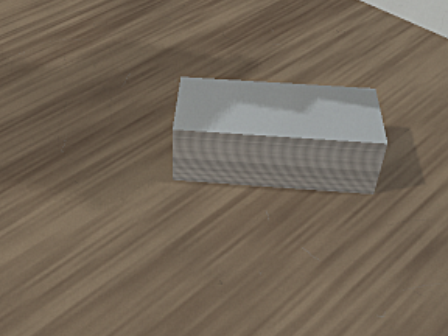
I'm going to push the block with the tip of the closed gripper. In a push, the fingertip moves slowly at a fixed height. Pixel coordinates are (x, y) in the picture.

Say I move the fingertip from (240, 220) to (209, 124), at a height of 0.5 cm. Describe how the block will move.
It slides, and turns clockwise by about 45° (seen from above).
